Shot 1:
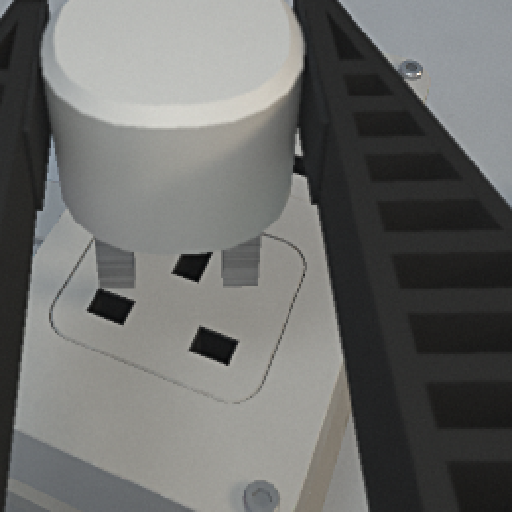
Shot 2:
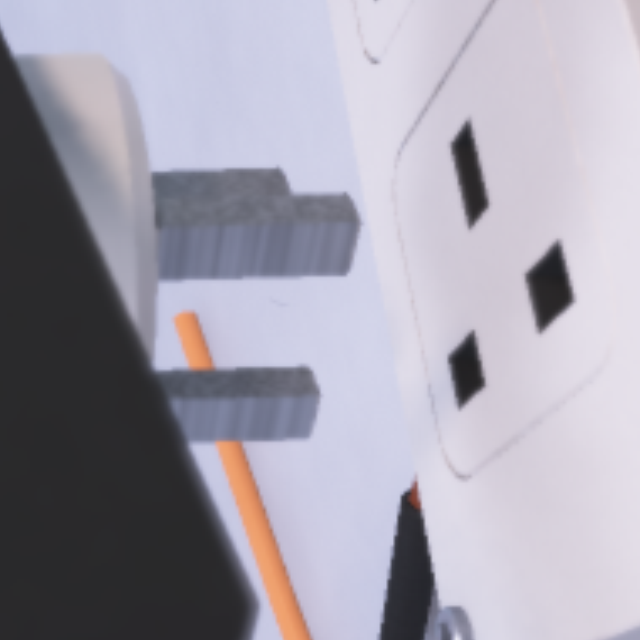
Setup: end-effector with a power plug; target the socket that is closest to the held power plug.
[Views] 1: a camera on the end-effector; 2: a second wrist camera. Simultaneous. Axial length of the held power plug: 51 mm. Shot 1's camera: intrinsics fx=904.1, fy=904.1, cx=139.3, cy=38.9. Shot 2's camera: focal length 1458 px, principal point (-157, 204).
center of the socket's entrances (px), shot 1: (180, 287)
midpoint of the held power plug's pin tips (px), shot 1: (177, 237)
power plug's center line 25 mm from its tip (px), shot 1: (174, 145)
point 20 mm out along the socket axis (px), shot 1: (178, 224)
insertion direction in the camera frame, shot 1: [0.04, 0.77, 0.64]
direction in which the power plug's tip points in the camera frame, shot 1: [0.04, 0.77, 0.64]
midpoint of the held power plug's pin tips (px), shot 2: (307, 255)
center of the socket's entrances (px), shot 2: (484, 241)
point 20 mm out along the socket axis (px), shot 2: (279, 247)
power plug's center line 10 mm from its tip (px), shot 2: (205, 258)
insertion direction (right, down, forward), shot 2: [1.00, -0.03, -0.04]
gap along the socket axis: 17 mm
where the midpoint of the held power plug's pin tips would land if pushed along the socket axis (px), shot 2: (486, 250)
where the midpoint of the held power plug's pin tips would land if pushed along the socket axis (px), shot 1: (178, 291)

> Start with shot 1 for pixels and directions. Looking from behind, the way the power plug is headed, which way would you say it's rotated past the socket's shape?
Counterclockwise.

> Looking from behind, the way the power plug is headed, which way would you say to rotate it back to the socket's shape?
Clockwise.

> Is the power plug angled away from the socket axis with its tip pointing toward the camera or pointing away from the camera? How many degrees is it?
0.0°

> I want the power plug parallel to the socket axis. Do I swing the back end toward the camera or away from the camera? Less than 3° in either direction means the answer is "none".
none

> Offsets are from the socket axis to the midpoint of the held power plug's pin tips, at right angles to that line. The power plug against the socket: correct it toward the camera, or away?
away

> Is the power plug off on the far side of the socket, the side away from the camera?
No

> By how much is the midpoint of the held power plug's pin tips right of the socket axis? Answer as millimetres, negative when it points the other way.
0
